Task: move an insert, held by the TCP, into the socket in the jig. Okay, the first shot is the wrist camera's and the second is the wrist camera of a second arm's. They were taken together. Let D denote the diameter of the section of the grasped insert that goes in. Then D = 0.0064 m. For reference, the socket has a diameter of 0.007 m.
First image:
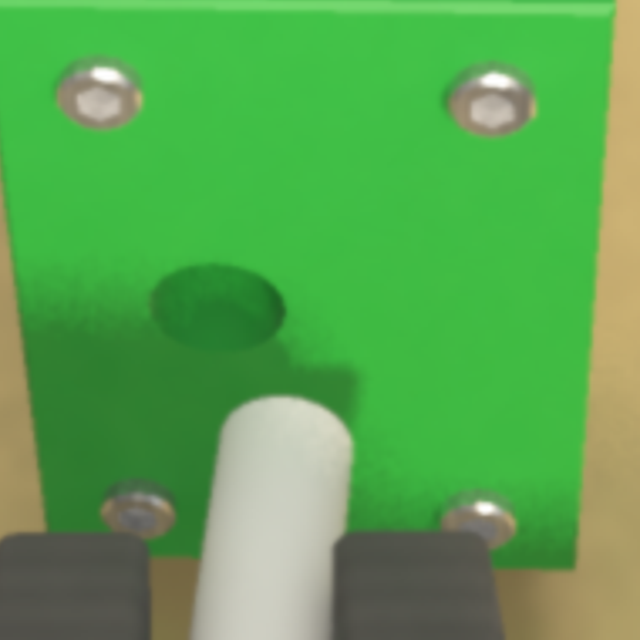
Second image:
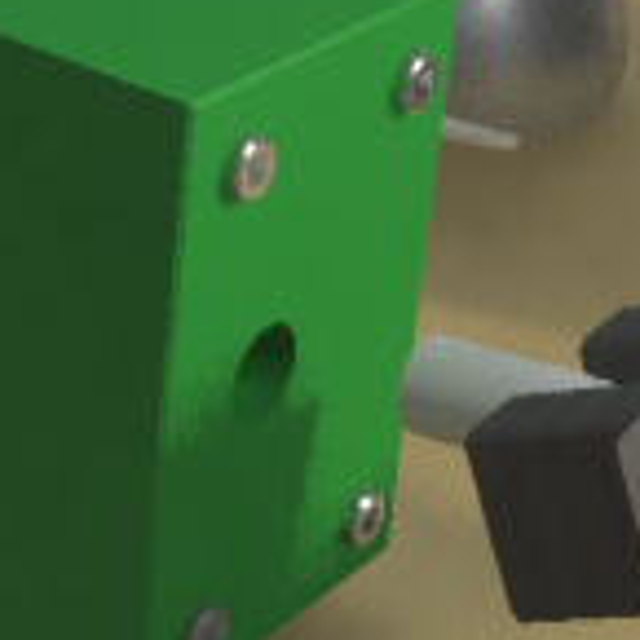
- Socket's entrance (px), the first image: (217, 308)
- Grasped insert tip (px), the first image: (286, 445)
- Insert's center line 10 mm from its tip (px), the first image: (265, 605)
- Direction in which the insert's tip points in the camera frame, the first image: [0.14, -0.54, 0.83]
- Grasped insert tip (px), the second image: (427, 384)
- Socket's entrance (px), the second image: (263, 374)
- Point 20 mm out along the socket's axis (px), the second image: (537, 489)
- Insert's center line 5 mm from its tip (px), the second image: (494, 404)
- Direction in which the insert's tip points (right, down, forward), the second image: [-0.84, -0.19, 0.52]
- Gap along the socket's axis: 10 mm
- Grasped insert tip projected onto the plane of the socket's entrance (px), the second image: (301, 333)
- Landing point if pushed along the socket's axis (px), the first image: (293, 292)

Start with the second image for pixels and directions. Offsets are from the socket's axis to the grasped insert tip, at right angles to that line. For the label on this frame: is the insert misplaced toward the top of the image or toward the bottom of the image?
Top

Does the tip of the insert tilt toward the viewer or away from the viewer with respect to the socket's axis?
Away

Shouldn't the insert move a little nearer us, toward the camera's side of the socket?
Yes

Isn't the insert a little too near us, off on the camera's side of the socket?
No
